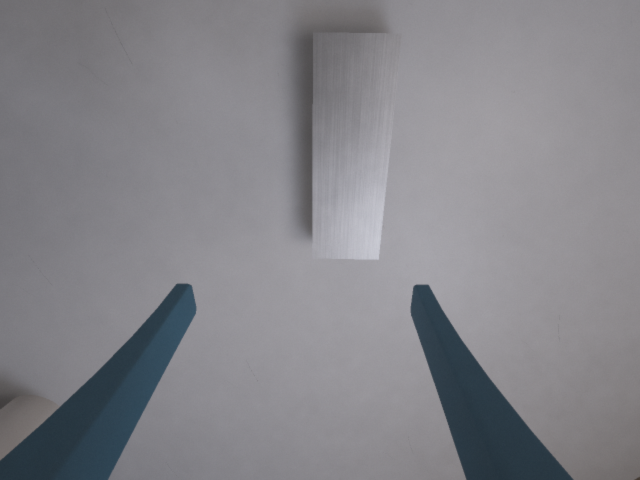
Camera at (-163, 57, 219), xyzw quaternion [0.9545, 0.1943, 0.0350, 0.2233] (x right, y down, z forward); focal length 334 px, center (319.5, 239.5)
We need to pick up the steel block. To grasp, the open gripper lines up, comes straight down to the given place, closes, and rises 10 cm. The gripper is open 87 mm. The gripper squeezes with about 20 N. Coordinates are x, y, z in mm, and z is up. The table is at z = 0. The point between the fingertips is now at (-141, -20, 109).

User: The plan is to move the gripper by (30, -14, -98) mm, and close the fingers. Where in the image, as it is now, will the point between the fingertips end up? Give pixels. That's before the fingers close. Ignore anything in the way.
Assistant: (344, 243)

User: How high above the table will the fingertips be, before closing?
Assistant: 12 mm

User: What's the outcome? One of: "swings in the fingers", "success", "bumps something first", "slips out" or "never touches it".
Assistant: swings in the fingers

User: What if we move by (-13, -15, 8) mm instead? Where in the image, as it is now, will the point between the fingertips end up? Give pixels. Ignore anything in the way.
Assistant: (256, 327)

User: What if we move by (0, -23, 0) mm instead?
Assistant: (282, 338)

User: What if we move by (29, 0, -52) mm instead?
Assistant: (357, 258)

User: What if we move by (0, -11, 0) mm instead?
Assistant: (292, 317)
